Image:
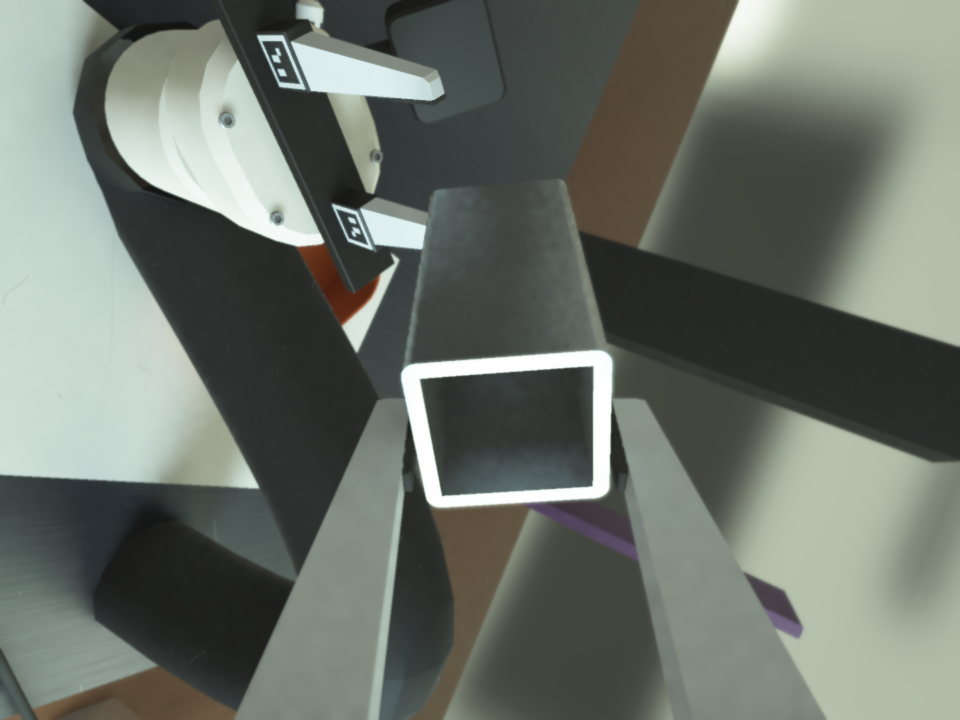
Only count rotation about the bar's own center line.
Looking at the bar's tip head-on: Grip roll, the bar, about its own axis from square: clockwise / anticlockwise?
Clockwise
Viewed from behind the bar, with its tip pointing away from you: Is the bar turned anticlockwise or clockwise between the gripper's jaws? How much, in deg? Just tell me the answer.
Anticlockwise, 5.5 deg
